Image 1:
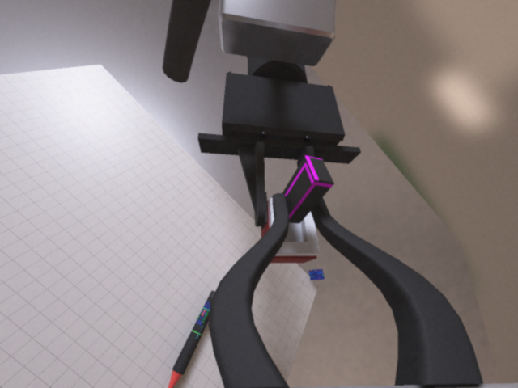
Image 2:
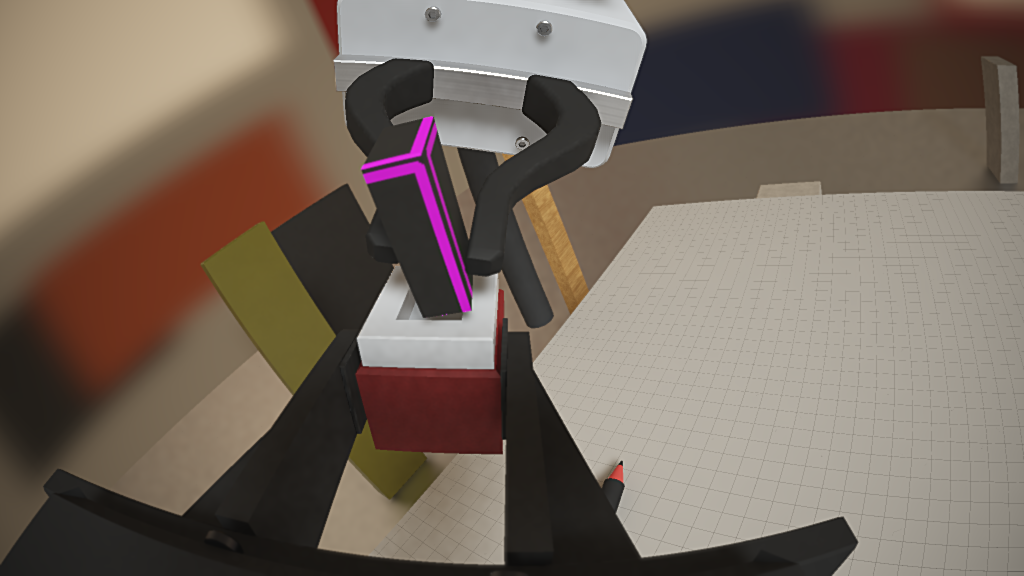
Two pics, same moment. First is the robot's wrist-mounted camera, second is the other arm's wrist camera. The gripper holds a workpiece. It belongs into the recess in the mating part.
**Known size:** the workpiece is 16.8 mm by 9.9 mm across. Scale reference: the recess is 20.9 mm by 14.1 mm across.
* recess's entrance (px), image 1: (294, 224)
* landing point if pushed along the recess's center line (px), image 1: (285, 214)
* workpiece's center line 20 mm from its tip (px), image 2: (422, 206)
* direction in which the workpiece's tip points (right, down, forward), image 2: [0.17, 0.73, 0.66]
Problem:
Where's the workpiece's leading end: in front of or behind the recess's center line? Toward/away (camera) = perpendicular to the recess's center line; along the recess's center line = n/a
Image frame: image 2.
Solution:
in front
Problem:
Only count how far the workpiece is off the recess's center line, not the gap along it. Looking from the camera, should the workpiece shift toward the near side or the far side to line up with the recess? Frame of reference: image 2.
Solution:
Far side
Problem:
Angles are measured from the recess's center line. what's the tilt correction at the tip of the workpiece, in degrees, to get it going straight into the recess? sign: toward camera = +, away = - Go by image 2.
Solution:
+13°
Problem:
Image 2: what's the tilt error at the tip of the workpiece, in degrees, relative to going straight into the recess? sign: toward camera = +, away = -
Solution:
-13°
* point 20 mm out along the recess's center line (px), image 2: (429, 211)
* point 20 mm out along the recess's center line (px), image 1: (306, 212)
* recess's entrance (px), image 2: (435, 296)
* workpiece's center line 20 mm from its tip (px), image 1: (304, 188)
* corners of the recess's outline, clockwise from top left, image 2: (414, 276), (470, 276), (461, 320), (395, 319)
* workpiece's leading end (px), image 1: (288, 211)
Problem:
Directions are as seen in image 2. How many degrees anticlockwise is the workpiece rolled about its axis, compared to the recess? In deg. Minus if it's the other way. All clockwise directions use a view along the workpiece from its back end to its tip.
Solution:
+1
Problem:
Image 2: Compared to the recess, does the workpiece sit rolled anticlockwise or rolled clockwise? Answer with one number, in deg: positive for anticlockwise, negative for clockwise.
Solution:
+1
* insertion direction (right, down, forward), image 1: [-0.14, 0.45, 0.88]
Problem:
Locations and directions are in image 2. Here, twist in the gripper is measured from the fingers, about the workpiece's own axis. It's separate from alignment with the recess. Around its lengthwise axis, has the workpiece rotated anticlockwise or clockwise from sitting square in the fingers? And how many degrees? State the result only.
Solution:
5 degrees anticlockwise
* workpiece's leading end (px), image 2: (450, 287)
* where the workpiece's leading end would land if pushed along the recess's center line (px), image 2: (451, 309)
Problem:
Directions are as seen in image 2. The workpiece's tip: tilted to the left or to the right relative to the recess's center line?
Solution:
right
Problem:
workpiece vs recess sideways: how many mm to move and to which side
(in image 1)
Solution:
4.6 mm, right
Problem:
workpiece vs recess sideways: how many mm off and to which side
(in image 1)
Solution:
4.6 mm, left
